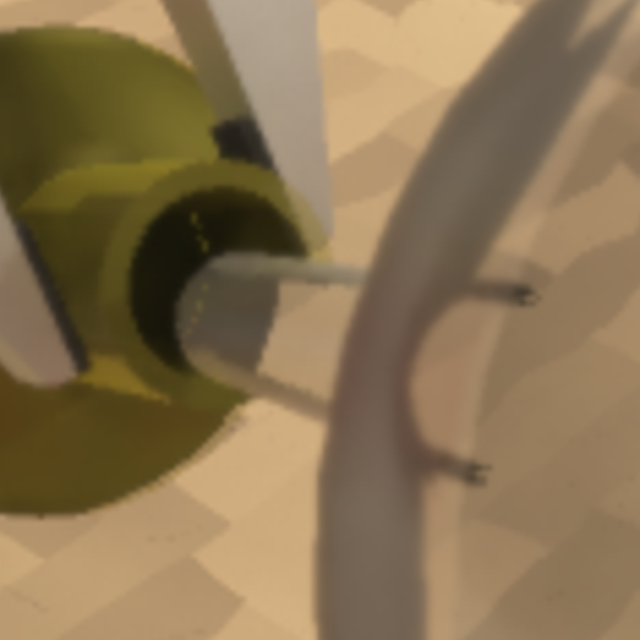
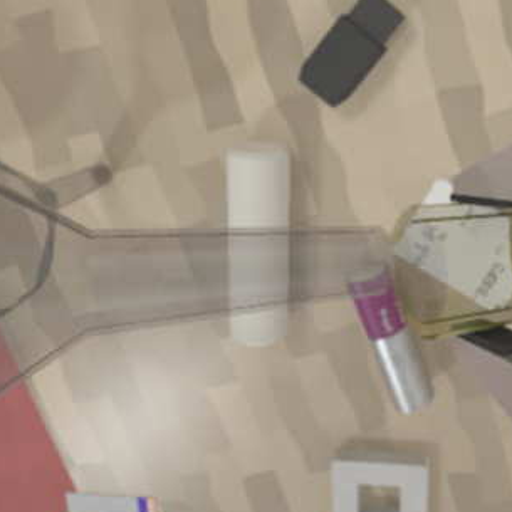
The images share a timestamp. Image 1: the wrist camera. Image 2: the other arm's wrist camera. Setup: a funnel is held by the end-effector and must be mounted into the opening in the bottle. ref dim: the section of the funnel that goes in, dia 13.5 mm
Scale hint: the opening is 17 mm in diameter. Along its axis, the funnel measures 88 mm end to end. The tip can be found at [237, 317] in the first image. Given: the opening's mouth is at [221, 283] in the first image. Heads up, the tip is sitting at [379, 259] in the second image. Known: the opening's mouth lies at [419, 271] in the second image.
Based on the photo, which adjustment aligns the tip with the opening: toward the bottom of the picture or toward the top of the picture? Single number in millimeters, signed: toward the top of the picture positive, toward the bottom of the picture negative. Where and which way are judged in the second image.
-3
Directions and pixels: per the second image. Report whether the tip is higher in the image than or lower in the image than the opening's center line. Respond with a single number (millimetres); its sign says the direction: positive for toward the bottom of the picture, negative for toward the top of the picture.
-3
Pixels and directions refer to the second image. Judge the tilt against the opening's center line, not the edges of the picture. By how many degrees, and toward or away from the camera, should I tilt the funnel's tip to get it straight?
3 degrees, away from the camera.
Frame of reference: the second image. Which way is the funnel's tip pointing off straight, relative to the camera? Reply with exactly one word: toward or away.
toward
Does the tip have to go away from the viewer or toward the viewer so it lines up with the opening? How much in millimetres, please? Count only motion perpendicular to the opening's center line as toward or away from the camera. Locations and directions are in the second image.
Toward, 1 mm
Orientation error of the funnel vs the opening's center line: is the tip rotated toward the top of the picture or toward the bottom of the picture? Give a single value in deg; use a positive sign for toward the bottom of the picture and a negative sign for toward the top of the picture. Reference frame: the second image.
2
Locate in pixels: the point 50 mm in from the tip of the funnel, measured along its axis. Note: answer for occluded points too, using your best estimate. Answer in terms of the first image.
[566, 401]
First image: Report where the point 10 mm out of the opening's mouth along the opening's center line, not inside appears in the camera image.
[269, 288]
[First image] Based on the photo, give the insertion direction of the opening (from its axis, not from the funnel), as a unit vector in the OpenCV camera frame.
[-0.56, 0.05, 0.83]
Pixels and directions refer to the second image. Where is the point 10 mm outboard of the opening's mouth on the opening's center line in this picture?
[363, 278]
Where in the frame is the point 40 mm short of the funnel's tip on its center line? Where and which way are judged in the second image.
[95, 281]
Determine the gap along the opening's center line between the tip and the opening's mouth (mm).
6 mm
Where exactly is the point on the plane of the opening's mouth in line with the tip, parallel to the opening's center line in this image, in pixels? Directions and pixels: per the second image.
[413, 255]
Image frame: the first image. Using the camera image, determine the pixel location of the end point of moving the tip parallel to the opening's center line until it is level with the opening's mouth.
[207, 313]
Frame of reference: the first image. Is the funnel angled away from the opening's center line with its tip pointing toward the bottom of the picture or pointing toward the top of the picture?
Up
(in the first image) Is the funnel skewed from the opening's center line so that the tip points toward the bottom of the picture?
No
